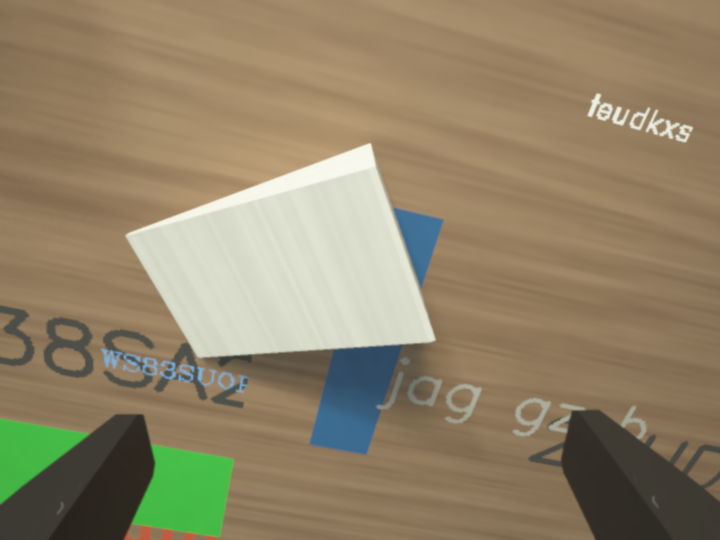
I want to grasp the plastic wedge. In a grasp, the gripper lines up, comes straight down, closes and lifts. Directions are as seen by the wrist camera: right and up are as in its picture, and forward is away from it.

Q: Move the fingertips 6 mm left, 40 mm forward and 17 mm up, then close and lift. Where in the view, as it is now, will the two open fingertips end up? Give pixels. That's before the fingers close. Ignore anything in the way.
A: [194, 325] and [477, 323]

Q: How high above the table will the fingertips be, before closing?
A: 54 mm

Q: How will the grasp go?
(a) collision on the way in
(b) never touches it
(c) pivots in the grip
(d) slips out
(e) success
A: b

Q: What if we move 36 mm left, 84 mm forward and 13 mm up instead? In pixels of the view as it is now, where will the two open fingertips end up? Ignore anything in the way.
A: [157, 320] and [369, 318]
